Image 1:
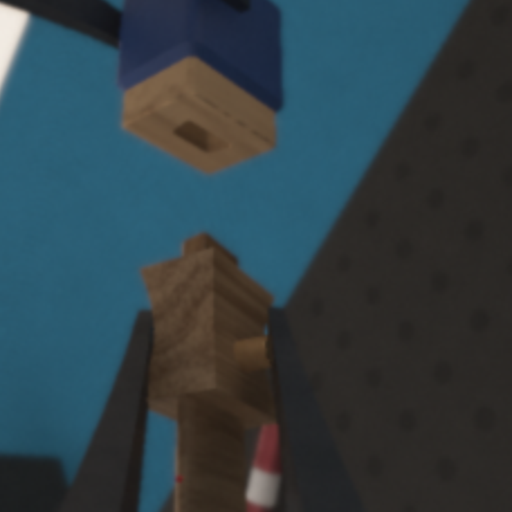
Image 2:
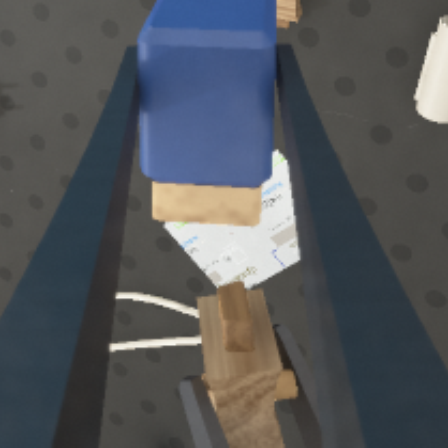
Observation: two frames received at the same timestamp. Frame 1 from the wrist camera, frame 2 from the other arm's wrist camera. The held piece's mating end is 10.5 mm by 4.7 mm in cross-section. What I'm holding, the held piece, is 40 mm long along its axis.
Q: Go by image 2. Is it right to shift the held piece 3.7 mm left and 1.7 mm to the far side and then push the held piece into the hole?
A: No. Swing the held piece's tail end 5 degrees left and 3 degrees to the far side, pivoting on its tip. Turn it 11 degrees counterclockwise, as seen from its tail end. Then make that move, and push it straight in.
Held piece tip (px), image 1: (209, 248)
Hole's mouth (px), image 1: (200, 138)
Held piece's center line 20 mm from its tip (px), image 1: (211, 379)
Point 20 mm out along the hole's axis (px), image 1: (197, 249)
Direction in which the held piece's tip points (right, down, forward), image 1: [-0.02, -0.86, 0.50]
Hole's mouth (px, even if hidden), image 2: (212, 182)
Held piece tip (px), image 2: (234, 300)
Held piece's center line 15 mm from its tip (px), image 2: (240, 377)
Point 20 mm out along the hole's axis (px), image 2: (211, 287)
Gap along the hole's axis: 21.3 mm
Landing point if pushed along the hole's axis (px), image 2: (235, 189)
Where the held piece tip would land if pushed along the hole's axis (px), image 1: (212, 126)
